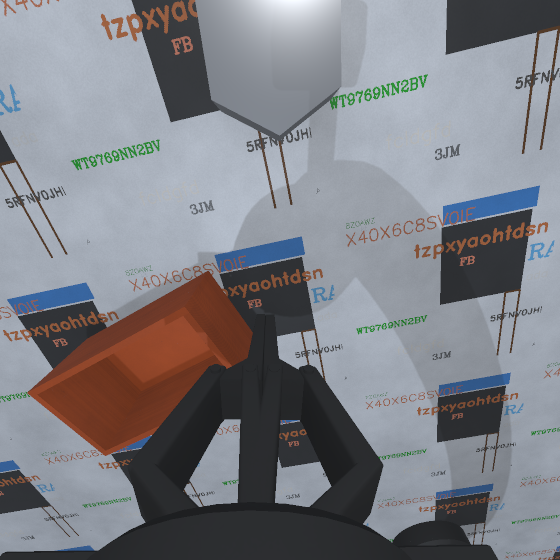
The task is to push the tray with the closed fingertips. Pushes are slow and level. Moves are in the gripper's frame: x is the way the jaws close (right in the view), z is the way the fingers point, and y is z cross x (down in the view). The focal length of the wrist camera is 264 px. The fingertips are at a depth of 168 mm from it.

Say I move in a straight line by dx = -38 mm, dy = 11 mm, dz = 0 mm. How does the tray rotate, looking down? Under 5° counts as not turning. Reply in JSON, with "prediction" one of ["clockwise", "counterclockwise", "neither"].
{"prediction": "neither"}

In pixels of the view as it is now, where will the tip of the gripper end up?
(206, 343)
